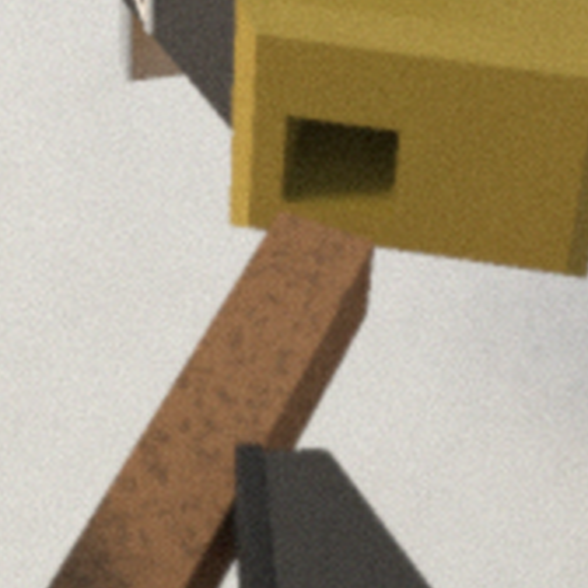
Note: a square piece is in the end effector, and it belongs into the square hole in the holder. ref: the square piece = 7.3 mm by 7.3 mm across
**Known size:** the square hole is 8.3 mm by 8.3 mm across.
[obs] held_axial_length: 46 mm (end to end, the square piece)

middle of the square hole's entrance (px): (339, 166)

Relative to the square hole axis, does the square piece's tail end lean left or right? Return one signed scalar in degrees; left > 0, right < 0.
13

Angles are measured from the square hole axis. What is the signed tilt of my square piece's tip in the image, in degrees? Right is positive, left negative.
13°

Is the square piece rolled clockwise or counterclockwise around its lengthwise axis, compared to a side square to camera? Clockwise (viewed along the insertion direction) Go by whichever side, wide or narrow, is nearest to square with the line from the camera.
counterclockwise
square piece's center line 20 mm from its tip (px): (210, 460)
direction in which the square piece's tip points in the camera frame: [0.43, -0.55, 0.72]
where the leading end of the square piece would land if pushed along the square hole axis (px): (335, 207)
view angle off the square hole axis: 41 deg

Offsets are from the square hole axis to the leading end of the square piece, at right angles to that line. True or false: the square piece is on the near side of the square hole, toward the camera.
False

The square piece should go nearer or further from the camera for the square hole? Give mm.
Nearer, 3.9 mm.
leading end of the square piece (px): (324, 262)

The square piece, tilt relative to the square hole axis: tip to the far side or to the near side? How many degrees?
3 deg to the near side

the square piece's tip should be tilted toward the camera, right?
no
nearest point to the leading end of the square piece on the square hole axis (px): (327, 221)
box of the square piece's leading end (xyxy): [275, 210, 375, 313]

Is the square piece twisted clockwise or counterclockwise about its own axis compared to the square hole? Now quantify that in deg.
1 deg clockwise
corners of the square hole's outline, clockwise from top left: (285, 115), (400, 130), (391, 217), (281, 201)
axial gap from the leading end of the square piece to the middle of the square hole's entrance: 6.1 mm
